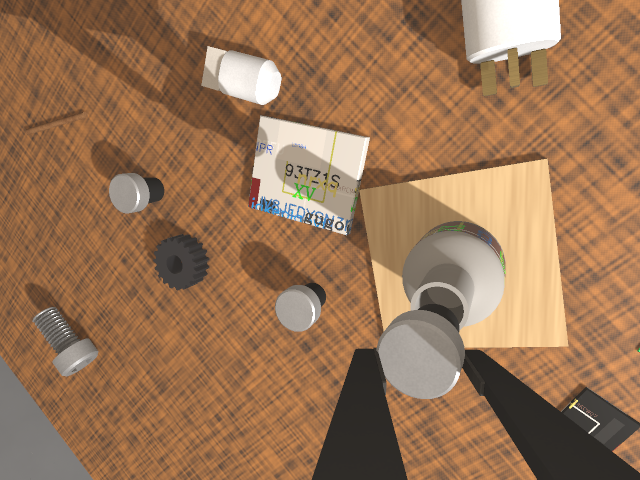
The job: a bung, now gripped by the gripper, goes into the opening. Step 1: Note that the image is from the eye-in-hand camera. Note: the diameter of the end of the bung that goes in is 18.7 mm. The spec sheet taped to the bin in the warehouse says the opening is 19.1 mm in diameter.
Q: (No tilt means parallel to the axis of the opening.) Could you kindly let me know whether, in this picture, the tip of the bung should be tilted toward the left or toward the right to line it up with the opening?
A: The tip should be tilted toward the left.

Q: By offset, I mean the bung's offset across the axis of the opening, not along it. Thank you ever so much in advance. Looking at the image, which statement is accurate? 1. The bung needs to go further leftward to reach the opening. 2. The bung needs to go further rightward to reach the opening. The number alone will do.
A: 1
